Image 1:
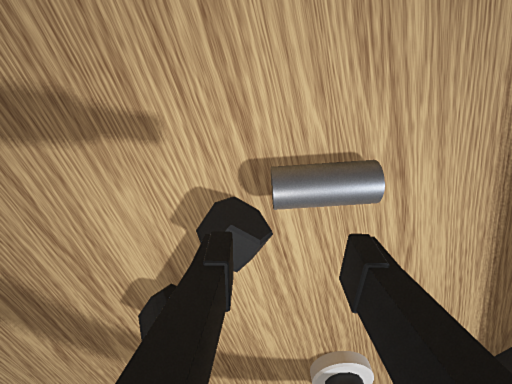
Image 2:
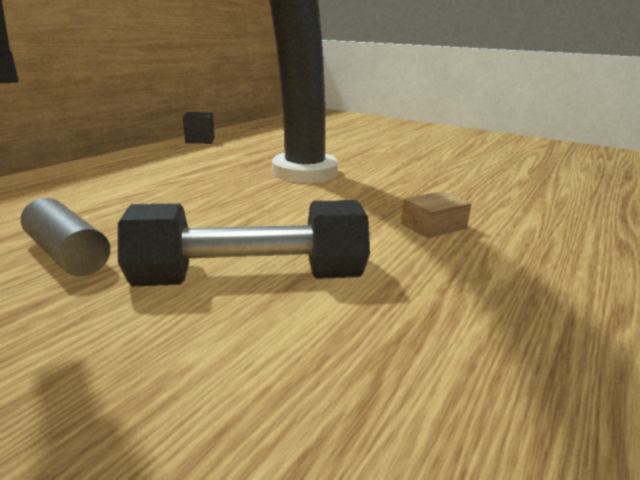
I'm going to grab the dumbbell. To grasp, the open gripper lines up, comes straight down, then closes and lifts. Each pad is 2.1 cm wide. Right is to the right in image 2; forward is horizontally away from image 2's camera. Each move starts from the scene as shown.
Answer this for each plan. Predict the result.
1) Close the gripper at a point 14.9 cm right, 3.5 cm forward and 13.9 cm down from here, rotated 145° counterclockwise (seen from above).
It's held firmly, and lifts cleanly.
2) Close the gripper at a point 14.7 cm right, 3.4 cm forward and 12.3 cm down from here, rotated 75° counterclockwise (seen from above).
A finger hits the dumbbell on the way in.
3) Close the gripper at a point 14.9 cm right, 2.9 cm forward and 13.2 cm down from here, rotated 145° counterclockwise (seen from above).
It's held firmly, and lifts cleanly.
